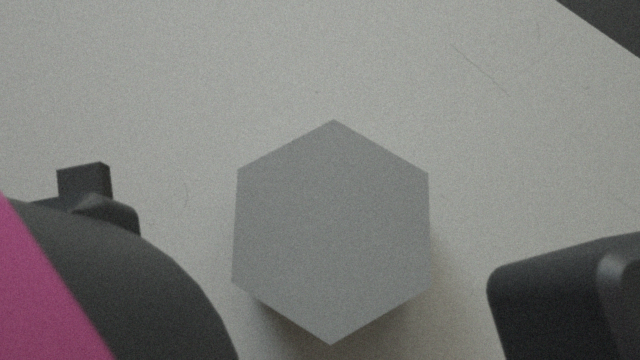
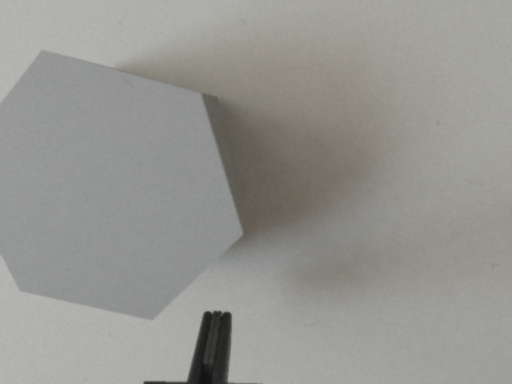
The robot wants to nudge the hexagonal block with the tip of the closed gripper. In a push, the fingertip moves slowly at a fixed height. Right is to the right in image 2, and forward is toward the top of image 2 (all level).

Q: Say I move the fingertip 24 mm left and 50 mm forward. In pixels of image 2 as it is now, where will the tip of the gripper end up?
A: (145, 206)

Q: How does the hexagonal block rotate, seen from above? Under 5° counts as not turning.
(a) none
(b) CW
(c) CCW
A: a

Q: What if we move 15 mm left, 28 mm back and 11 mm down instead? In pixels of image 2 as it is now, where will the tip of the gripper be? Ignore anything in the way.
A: (187, 365)

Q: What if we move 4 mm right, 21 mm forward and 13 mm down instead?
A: (229, 263)

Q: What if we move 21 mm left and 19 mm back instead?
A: (167, 367)

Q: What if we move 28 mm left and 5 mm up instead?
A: (142, 337)

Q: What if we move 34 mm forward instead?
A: (214, 246)
